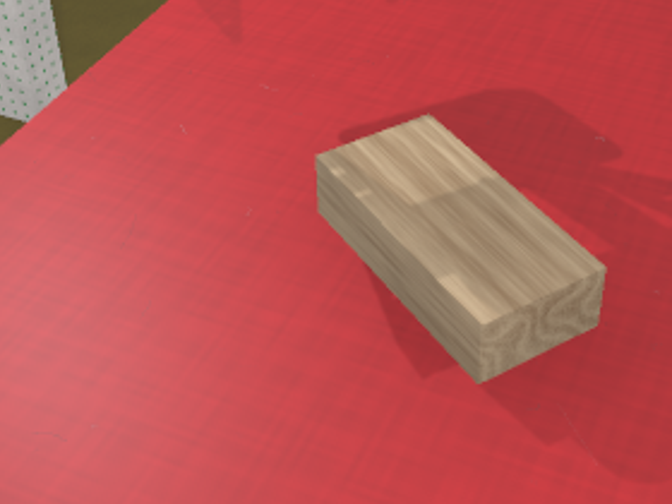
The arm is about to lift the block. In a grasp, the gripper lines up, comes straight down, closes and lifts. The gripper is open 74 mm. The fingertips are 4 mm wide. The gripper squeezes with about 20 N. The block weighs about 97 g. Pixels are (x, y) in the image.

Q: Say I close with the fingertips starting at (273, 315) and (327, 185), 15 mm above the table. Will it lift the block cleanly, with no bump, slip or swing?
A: No.
